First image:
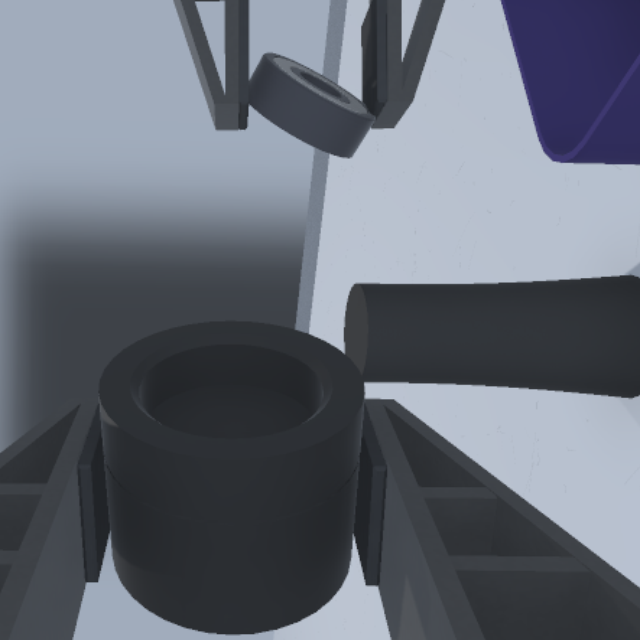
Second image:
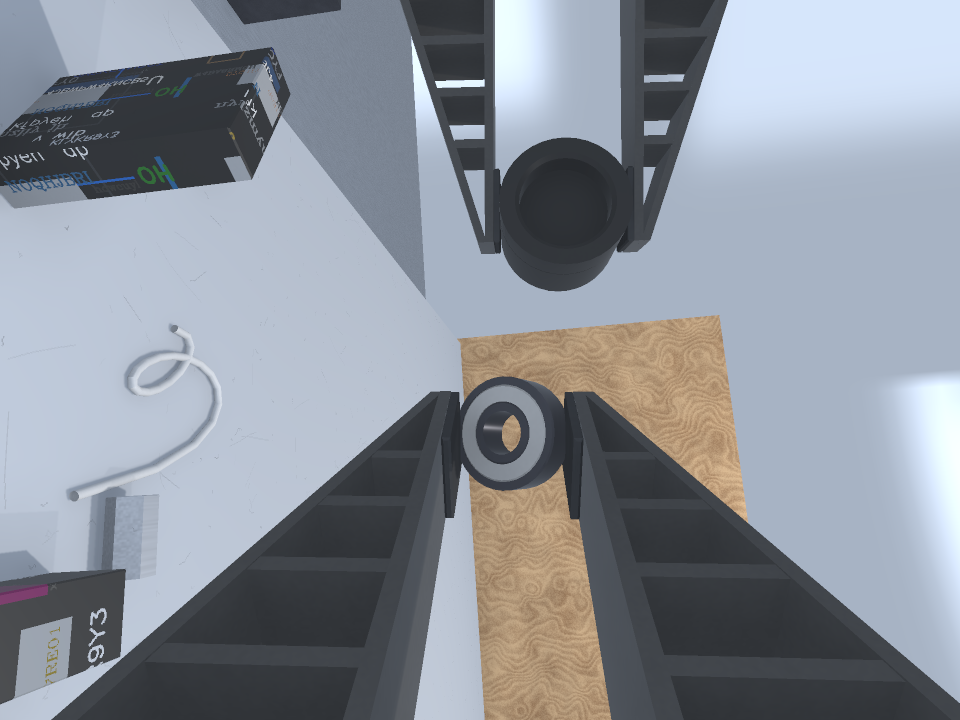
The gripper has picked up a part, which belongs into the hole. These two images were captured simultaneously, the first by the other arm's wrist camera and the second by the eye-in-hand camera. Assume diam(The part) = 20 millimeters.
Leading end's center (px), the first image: (298, 123)
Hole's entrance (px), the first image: (230, 380)
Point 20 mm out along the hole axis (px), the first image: (230, 212)
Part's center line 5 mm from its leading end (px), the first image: (314, 95)
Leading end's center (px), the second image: (519, 433)
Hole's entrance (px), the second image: (565, 199)
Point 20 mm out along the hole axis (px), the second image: (575, 156)
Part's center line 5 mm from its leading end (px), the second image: (506, 432)
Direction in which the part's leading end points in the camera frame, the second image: [0.52, 0.14, 0.84]
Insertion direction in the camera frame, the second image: [0.05, 0.14, 0.99]
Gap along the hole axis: 16 mm
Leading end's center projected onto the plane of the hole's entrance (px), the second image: (518, 435)
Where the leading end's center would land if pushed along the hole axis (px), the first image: (294, 218)

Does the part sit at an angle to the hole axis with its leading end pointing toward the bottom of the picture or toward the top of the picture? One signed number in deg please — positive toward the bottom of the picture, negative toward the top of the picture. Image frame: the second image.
1

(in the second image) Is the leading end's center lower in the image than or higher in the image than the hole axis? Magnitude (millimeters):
Lower, 52 mm

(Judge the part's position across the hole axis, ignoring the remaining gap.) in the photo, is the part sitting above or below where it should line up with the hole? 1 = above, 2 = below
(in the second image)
2

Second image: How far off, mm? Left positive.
11 mm

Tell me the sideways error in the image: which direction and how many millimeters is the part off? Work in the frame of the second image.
Left, 11 mm

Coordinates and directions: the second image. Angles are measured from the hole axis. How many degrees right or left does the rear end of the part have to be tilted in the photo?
29° right.

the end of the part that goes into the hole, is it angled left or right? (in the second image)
right

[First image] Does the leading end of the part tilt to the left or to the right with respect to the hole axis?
Left

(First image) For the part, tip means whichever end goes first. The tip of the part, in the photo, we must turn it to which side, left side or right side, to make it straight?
right
